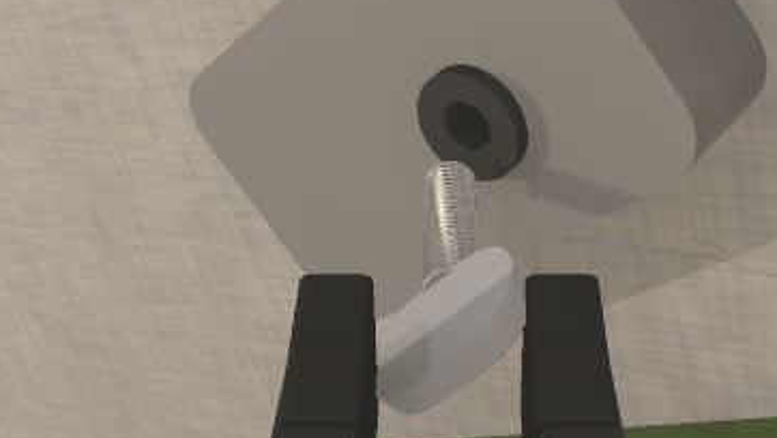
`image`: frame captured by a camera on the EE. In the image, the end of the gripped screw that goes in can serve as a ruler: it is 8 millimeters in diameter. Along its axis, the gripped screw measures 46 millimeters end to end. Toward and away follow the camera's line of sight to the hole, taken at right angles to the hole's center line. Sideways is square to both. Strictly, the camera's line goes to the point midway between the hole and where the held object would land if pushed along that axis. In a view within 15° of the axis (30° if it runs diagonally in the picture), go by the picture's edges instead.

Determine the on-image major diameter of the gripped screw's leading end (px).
49 px
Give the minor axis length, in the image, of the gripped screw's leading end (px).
41 px
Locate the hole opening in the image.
(466, 128)
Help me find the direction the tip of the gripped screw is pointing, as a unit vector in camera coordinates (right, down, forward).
[0.00, -0.60, 0.80]
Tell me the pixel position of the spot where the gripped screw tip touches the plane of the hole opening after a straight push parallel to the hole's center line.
(466, 168)
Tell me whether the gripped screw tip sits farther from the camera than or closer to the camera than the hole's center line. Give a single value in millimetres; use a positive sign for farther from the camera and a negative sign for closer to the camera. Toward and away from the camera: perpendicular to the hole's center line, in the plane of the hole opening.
6
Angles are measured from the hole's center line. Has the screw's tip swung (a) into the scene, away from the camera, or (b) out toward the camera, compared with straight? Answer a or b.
a
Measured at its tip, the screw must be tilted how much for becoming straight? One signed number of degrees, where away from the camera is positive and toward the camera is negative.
-26°
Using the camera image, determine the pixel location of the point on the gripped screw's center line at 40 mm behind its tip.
(449, 345)
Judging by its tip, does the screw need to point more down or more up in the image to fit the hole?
down
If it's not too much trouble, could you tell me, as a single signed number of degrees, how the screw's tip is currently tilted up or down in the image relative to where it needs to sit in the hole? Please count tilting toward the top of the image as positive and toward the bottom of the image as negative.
+24°
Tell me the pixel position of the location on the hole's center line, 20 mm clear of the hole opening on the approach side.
(388, 192)
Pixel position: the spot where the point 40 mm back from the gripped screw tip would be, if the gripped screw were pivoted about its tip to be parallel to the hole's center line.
(284, 324)
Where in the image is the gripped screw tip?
(451, 181)
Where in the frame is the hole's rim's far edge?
(452, 140)
